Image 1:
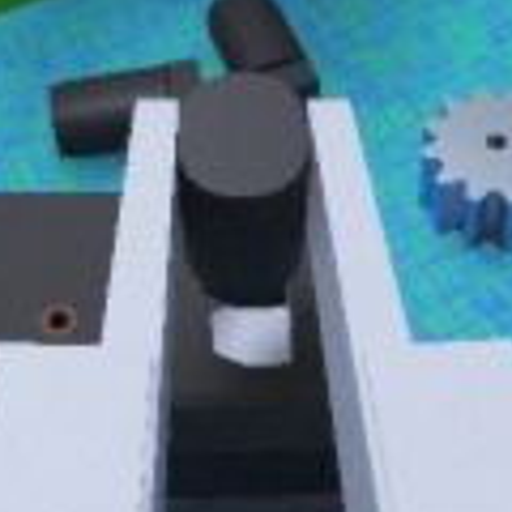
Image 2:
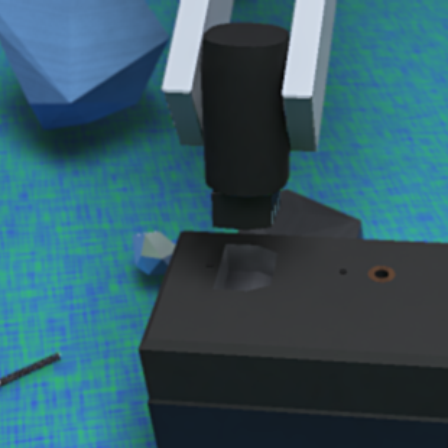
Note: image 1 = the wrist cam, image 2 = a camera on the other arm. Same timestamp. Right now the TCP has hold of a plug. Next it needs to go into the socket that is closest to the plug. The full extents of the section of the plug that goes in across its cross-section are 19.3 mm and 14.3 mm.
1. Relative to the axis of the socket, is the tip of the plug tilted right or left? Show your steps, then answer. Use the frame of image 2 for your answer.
Tip at [248, 213]
30 mm back along its center line: [247, 94]
If it were straight, that would be at [239, 102]
The difference has a component of 8.4 px right
At about 4.35 px/mm, that's 8.4 / 4.35 = 1.9 mm
Its tail end leans asin(1.9 / 30) = 4° that way, so its tip points left
Final answer: left
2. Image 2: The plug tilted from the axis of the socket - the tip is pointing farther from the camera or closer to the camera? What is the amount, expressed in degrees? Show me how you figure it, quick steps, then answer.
If it were straight, the plug would be seen about 56° from end-on
It's seen about 65° from end-on
Its tail end leans 65 - 56 = 9° farther from the camera, so its tip points closer to the camera
Final answer: closer, 9°
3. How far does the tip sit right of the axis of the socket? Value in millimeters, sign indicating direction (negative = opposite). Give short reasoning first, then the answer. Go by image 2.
Tip at [248, 213], socket at [246, 267]
Gap along the axis ≈ 18.0 mm
Pushed straight in, it lands at [252, 270]
Its miss has a component of 5.4 px right
Scale that way ≈ 3.72 px/mm
Offset = 5.4 / 3.72 = 1.5 mm
Final answer: 1.5
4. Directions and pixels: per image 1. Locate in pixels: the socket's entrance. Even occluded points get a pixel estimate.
[251, 318]
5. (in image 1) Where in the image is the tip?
[244, 259]
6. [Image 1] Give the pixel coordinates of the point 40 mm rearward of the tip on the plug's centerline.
[242, 144]
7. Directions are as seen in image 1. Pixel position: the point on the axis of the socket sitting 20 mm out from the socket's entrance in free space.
[254, 258]
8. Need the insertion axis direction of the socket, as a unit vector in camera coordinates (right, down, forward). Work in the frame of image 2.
[0.02, 0.70, 0.71]
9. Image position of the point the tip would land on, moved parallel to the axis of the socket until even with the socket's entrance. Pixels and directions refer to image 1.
[242, 312]
